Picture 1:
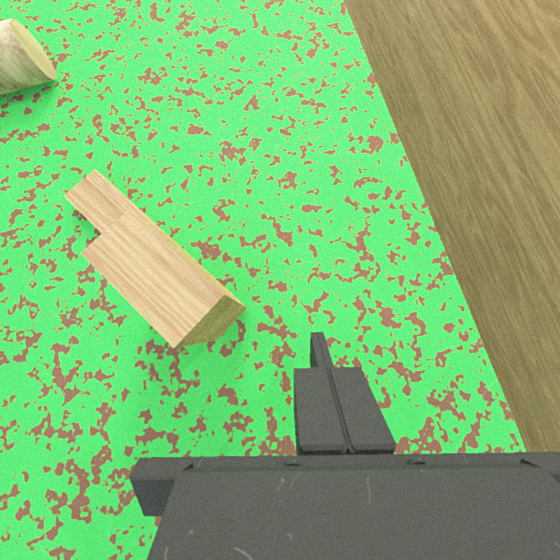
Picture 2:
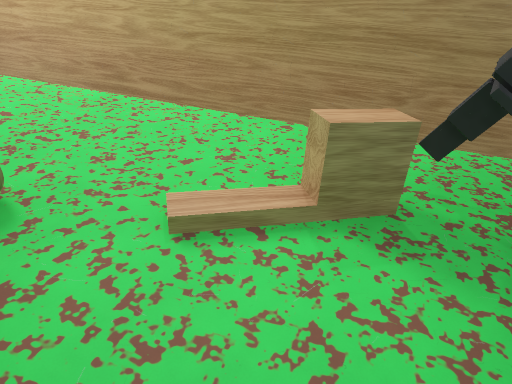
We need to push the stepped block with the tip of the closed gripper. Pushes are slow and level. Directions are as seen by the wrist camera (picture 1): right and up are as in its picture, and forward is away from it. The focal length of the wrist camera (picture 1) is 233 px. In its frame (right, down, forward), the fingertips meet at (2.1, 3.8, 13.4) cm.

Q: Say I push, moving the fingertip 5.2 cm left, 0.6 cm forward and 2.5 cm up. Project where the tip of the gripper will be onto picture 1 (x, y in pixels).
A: (228, 301)

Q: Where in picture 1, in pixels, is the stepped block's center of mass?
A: (167, 270)

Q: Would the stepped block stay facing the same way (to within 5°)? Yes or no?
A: Yes
